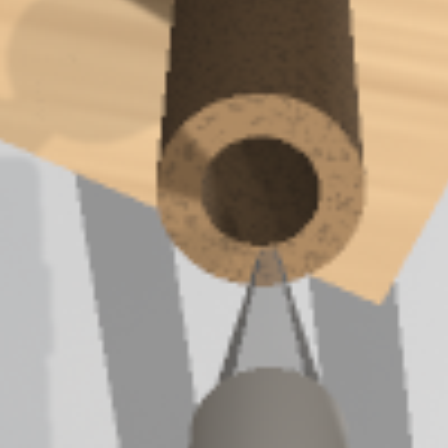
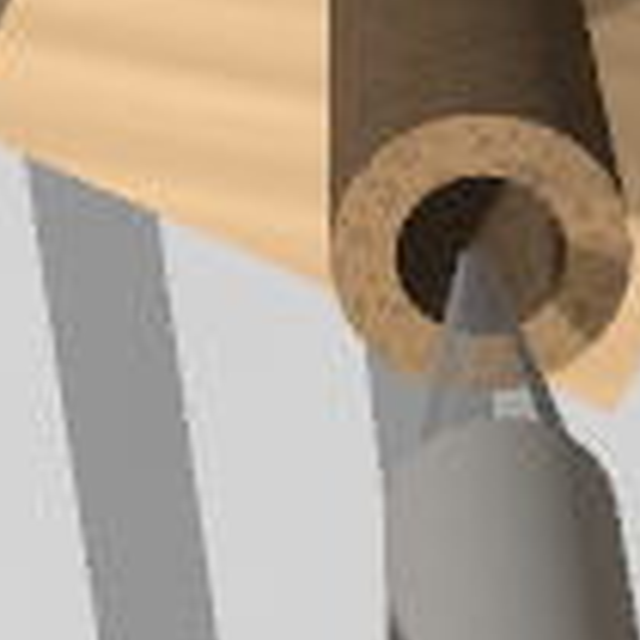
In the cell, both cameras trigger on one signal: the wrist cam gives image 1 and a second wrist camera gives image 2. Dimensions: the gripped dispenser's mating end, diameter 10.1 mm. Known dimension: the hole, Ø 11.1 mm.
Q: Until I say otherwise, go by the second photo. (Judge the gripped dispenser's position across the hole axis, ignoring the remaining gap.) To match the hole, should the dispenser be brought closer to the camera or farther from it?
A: Farther
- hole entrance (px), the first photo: [260, 191]
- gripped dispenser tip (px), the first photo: [268, 257]
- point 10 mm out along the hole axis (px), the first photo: [260, 237]
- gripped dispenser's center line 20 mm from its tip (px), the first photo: [268, 361]
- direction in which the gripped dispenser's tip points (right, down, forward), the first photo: [0.00, -0.43, 0.90]
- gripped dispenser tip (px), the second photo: [475, 263]
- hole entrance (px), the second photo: [481, 255]
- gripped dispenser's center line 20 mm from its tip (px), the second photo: [490, 411]
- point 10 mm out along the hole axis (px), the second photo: [488, 322]
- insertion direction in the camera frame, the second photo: [0.00, -0.30, 0.95]
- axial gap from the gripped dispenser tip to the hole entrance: 7.9 mm
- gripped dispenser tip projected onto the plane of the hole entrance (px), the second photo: [469, 211]
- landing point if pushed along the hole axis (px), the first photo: [268, 221]
